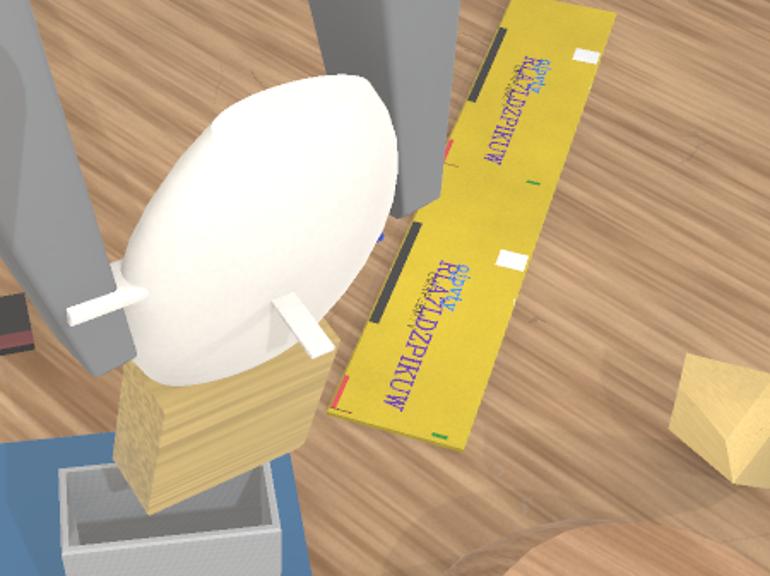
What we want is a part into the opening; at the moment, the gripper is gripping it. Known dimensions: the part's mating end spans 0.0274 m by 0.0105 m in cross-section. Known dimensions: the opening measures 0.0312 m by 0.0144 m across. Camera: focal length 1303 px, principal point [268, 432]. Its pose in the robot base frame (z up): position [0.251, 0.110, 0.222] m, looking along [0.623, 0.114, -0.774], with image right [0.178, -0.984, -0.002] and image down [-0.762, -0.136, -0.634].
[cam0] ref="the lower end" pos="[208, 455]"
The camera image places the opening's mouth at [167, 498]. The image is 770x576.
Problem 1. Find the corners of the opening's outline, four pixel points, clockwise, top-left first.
[65, 472], [260, 452], [272, 524], [68, 546]
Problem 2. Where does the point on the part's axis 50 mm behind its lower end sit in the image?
[261, 235]
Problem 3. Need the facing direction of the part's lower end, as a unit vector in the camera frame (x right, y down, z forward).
[-0.16, 0.54, 0.83]
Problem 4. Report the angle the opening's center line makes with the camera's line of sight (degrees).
37°
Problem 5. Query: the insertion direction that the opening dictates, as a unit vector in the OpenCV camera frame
[0.00, 0.63, 0.77]
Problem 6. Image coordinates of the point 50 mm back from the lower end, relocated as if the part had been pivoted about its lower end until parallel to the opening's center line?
[193, 199]
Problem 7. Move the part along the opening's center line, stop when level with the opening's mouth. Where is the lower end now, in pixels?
[211, 495]
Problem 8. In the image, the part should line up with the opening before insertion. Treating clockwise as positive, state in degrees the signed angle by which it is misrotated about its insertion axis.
-25°
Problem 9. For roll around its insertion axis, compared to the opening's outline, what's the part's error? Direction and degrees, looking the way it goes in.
Counterclockwise 25°
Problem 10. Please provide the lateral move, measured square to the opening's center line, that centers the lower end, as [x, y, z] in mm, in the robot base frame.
[-1.7, 6.7, 0.0]
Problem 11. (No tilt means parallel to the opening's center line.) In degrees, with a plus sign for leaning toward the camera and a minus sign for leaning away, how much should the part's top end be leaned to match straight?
-7°
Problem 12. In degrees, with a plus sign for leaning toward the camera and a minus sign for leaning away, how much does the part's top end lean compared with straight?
+7°
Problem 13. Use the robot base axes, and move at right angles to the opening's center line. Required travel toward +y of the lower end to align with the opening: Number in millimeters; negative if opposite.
+6.7
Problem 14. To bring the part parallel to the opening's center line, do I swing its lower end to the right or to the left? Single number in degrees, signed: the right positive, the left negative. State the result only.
+9
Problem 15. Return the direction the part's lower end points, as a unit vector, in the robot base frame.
[0.08, 0.18, -0.98]
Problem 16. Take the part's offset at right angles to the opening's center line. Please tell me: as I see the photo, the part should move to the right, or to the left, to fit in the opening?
To the left
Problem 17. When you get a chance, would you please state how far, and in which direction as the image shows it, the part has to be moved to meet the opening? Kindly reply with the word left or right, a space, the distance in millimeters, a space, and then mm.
left 6.9 mm
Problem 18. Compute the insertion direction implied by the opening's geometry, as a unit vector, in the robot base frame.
[0.00, 0.00, -1.00]
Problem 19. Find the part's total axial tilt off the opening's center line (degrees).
11°
